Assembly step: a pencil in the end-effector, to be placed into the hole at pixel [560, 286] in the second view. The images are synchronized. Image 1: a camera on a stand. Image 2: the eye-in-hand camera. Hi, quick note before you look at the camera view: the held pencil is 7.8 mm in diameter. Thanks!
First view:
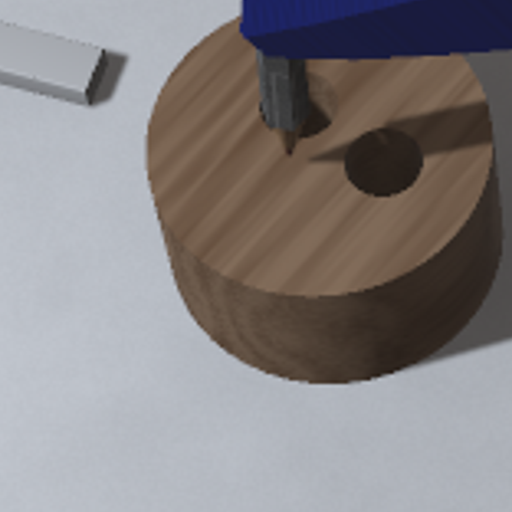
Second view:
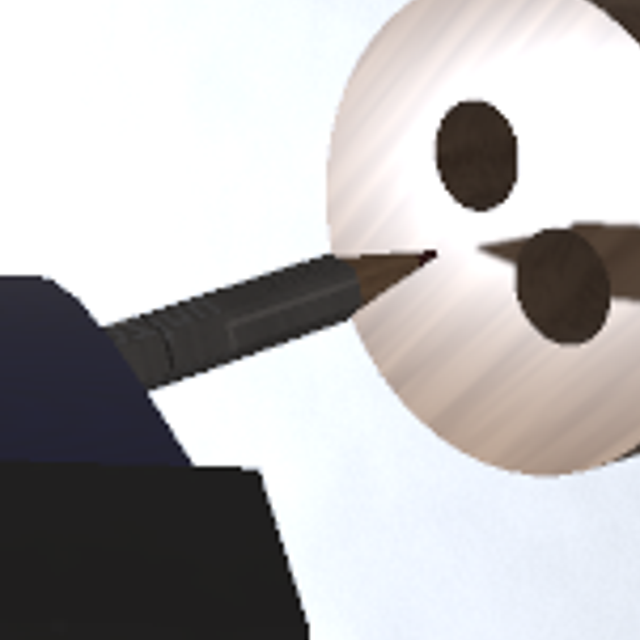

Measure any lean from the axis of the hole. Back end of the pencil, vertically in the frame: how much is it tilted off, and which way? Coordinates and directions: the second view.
6.3°, down

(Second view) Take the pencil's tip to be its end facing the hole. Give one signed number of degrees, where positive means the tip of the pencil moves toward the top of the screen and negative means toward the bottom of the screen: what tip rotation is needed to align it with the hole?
-6.3

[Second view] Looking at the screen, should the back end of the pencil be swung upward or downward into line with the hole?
upward

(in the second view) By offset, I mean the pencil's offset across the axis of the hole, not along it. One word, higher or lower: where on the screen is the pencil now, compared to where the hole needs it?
higher

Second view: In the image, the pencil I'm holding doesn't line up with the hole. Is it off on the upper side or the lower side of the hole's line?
upper

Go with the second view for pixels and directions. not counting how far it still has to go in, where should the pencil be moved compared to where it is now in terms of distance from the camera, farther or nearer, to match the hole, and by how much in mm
nearer, 13 mm

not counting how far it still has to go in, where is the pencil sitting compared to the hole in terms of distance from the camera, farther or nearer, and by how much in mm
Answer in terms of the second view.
farther, 13 mm

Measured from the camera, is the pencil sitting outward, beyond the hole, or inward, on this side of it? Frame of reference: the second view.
Outward
